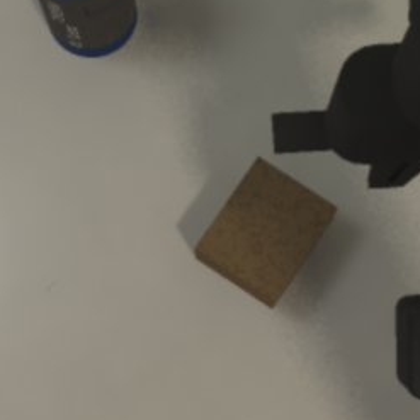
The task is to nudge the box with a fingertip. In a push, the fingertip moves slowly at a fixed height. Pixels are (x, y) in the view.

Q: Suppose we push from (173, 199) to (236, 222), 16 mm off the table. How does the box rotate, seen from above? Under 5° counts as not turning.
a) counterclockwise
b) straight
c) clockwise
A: b

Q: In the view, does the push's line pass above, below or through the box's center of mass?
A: Through it

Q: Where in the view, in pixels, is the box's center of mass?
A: (265, 233)
